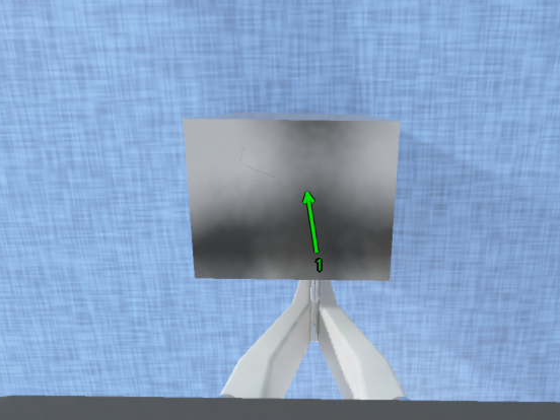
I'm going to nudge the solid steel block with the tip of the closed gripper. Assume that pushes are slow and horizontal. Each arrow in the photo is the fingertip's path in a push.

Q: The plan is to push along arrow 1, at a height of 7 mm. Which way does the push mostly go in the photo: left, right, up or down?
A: up

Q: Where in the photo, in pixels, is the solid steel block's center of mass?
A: [297, 179]

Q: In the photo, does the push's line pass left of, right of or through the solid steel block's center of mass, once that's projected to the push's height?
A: Through it

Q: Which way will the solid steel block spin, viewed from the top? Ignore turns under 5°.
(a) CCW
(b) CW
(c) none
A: c
